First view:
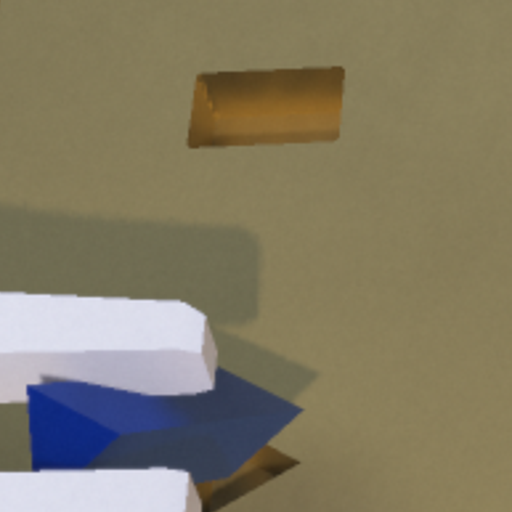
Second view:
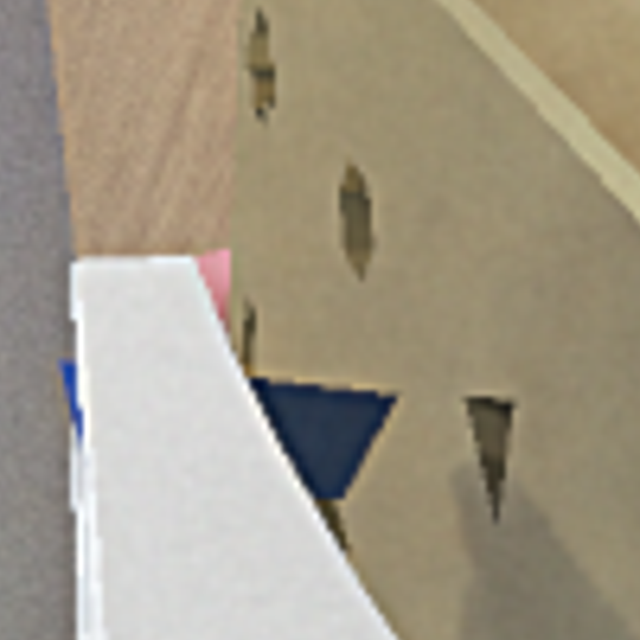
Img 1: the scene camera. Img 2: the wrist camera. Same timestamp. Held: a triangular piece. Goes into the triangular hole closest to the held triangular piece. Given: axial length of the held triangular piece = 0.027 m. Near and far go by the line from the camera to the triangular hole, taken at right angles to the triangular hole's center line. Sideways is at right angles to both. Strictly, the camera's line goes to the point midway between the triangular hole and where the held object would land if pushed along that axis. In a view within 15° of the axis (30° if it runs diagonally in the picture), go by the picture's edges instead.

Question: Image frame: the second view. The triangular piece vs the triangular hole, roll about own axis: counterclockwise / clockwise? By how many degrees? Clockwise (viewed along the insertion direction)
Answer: counterclockwise, 1°

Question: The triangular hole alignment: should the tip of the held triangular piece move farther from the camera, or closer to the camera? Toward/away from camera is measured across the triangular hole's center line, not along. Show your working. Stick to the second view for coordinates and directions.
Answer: The second view: tip at (350, 429), triangular hole at (491, 441)
The first view: tip at (250, 417), triangular hole at (226, 466)
Let g be the gap along the axis, d the offset away from the second view's camera, and s the offset downward in the second view
s ≈ -2.5 mm
In the second view it looks 11.4 mm out along the axis: 0.94 g + 0.33 d = 11.4
In the first view it looks 3.9 mm across the axis (right is positive): 1.0 d - 0.06 s = 3.9
Solving: g = 10.8 mm, d = 3.8 mm
=> closer

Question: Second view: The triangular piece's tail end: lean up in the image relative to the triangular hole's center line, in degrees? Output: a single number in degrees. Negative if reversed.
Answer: 8

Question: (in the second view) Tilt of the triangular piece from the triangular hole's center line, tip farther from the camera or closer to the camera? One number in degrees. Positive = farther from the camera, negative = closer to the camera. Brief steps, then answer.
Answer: If it were straight, the triangular piece would be seen about 75° from end-on
It's seen about 43° from end-on
Its tail end leans 75 - 43 = 32° closer to the camera, so its tip points farther from the camera
=> 32
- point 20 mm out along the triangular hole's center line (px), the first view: (177, 379)
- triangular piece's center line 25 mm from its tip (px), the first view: (77, 441)
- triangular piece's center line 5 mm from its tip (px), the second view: (308, 425)
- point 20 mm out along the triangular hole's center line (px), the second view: (253, 471)
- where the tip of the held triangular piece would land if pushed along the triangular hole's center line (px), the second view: (473, 413)
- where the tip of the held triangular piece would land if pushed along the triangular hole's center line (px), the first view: (273, 462)

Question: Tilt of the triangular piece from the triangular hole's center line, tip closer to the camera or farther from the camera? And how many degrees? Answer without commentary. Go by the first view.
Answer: farther, 12°
